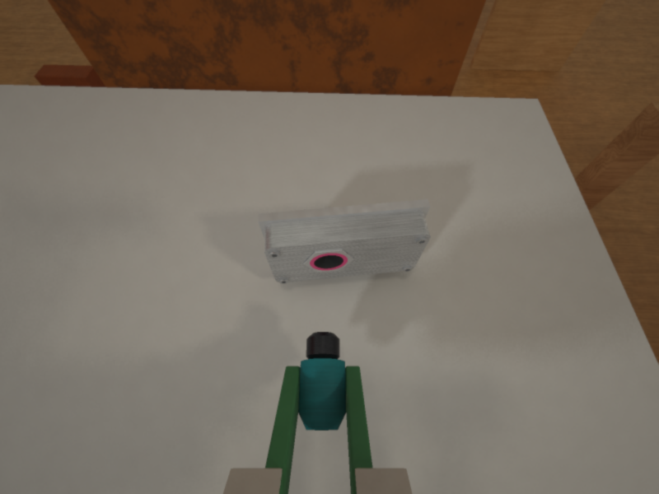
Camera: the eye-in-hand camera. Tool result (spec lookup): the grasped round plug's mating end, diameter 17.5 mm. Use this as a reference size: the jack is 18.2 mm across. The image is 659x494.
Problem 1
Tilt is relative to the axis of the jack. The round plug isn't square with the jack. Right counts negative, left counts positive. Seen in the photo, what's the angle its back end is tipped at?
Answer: 6°
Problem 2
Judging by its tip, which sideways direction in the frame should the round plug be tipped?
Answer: Left
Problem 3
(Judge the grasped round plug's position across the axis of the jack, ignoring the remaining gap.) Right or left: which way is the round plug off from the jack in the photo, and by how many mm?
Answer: Left, 7.3 mm
